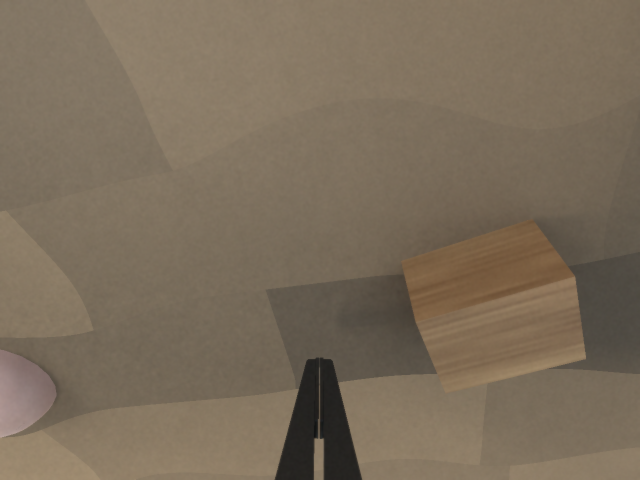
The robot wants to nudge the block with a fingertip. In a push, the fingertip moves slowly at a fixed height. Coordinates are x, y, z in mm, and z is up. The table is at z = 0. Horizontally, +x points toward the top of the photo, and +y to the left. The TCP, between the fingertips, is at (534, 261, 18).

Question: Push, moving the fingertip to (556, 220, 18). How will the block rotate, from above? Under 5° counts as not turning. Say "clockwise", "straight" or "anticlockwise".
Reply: clockwise

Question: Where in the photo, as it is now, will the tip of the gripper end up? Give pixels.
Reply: (466, 315)

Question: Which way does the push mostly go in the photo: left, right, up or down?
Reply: right

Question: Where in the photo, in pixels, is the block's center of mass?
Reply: (488, 307)

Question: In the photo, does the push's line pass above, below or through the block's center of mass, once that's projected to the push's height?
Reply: Above it

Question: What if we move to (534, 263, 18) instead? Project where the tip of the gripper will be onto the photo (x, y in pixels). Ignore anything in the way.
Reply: (312, 364)

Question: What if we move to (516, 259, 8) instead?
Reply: (326, 377)

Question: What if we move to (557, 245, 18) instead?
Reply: (374, 313)

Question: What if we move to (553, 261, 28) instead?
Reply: (319, 348)

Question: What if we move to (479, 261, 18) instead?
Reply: (319, 464)
